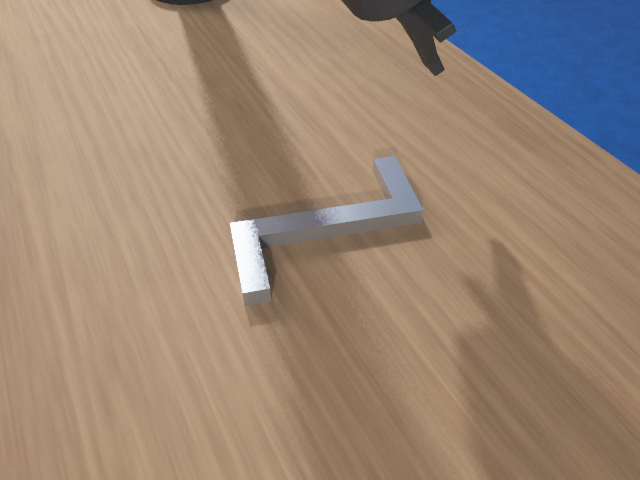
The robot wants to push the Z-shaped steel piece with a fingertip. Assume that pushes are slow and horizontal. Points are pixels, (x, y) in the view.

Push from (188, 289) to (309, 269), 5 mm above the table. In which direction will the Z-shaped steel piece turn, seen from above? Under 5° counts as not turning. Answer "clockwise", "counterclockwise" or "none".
counterclockwise
